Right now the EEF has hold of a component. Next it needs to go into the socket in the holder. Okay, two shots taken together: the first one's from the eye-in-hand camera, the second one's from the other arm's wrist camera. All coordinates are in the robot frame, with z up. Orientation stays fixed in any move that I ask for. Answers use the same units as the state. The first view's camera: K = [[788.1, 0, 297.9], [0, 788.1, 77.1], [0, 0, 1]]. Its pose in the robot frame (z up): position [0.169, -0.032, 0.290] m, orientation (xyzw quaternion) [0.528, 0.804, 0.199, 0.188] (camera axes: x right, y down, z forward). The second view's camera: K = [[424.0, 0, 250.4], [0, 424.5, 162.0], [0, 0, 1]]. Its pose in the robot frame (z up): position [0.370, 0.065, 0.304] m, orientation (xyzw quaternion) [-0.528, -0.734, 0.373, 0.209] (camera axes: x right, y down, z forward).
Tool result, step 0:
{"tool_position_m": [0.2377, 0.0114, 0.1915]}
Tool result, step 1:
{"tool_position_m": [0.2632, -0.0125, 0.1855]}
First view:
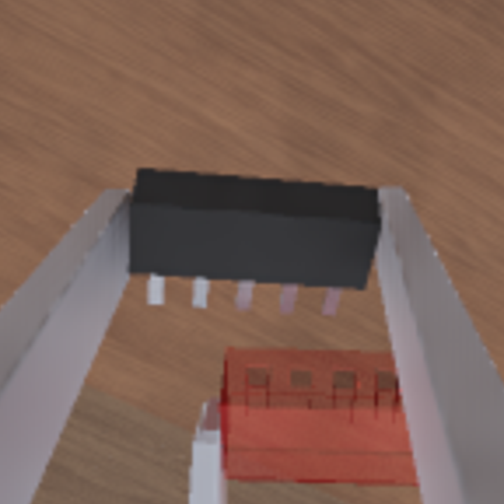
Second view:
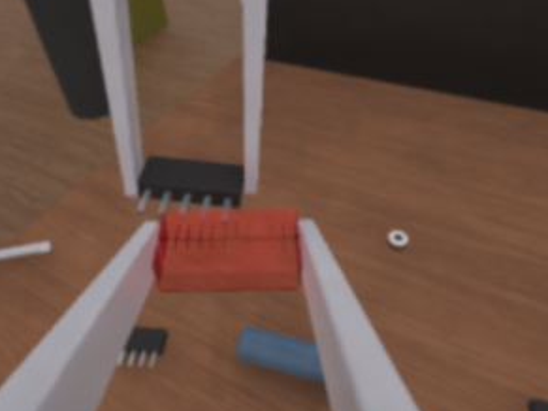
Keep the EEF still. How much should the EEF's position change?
[0.0000, 0.0000, 0.0000]
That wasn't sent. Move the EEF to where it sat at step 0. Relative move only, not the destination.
[-0.0255, 0.0239, 0.0060]
